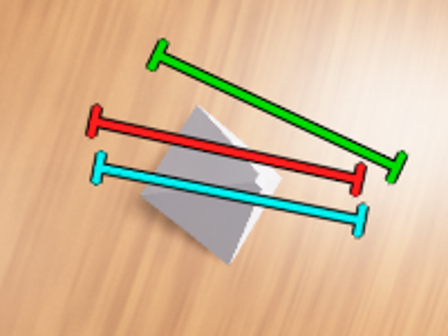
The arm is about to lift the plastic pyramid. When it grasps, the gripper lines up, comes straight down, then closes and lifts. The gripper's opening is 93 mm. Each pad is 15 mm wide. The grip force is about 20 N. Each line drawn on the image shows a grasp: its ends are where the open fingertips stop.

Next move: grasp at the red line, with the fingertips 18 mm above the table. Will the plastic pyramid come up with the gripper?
No.
